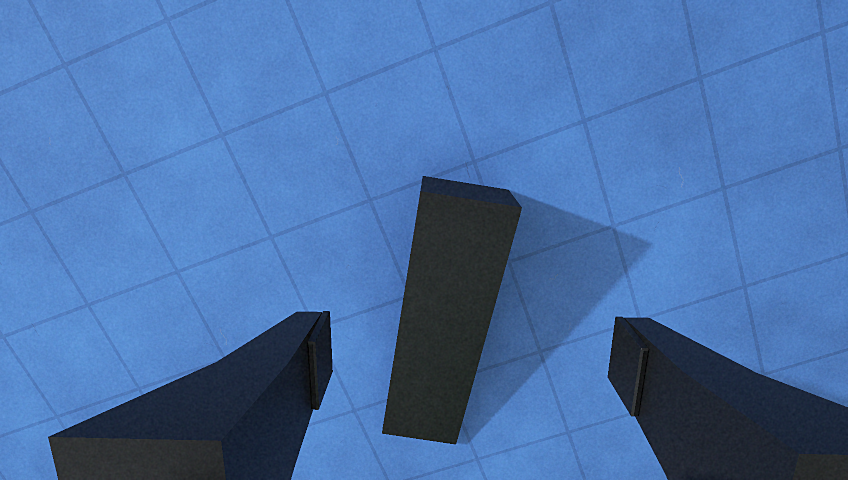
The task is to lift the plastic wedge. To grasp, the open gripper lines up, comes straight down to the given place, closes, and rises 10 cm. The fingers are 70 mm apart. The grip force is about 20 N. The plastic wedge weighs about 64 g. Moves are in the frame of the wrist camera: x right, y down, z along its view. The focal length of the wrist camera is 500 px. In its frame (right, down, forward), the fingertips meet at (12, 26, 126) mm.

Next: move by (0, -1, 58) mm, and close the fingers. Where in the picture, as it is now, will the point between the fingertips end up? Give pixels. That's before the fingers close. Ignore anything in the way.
(455, 308)

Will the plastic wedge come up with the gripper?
No
